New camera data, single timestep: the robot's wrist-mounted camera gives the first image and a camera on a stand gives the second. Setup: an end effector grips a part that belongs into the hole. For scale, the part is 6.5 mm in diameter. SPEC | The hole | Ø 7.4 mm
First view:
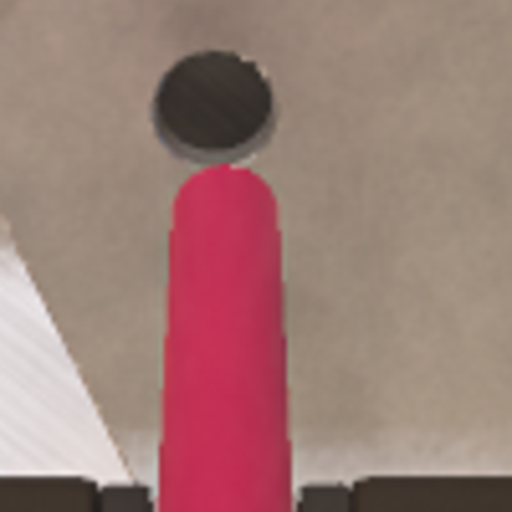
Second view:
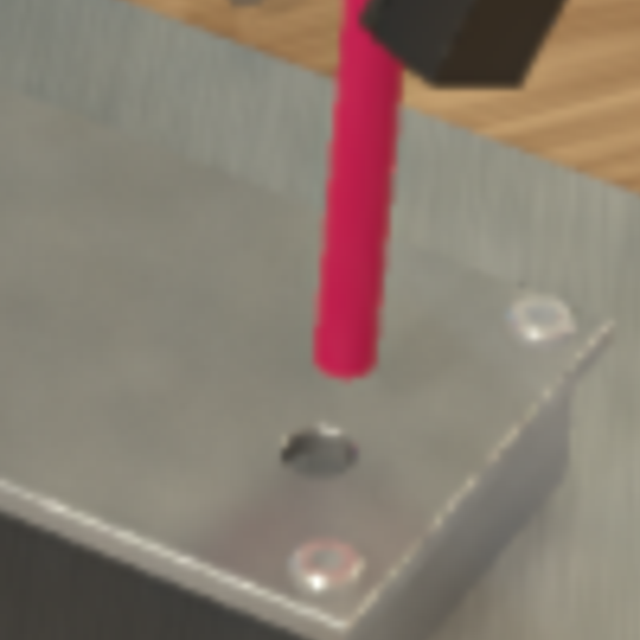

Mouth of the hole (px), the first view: [214, 111]
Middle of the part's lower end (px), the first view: [225, 216]
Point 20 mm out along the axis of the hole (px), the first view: [215, 220]
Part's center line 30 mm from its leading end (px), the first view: [225, 436]
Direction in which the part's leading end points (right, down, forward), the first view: [0.00, -0.51, 0.86]
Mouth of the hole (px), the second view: [318, 451]
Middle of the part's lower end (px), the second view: [345, 358]
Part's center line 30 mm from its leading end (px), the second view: [366, 118]
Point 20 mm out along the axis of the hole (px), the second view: [326, 297]
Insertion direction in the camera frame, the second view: [-0.05, 0.77, 0.64]
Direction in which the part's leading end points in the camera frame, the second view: [-0.07, 0.77, 0.63]
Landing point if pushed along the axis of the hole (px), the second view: [340, 437]
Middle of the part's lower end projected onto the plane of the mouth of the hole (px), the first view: [224, 161]
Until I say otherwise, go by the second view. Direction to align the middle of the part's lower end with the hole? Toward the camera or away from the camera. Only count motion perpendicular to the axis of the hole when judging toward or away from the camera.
Toward
